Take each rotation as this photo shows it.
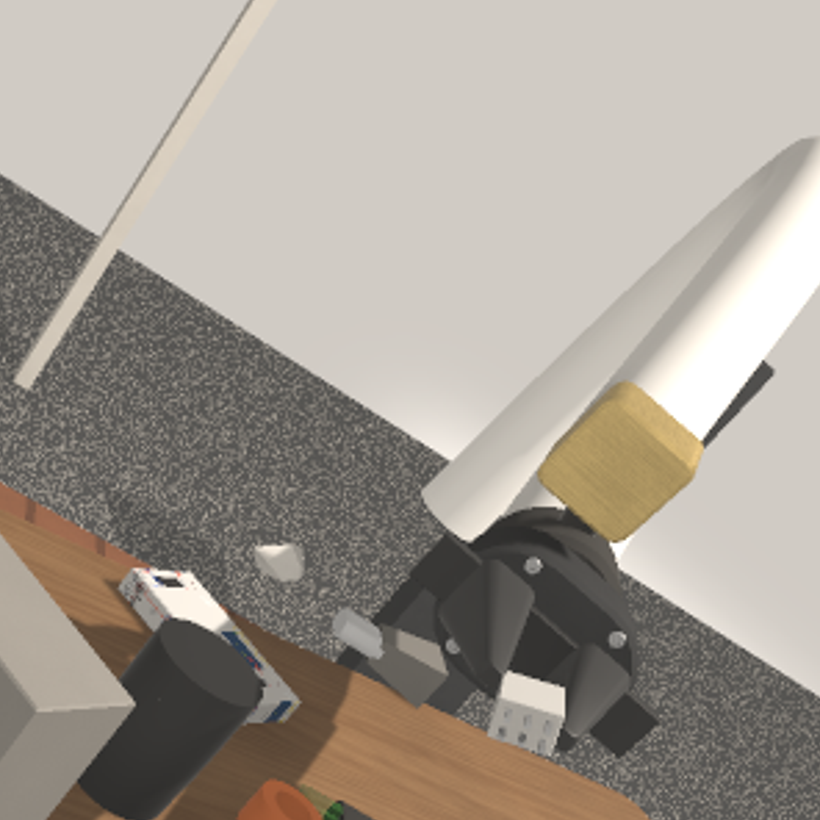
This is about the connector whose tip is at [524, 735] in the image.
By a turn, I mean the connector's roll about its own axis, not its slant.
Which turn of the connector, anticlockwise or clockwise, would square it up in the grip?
clockwise
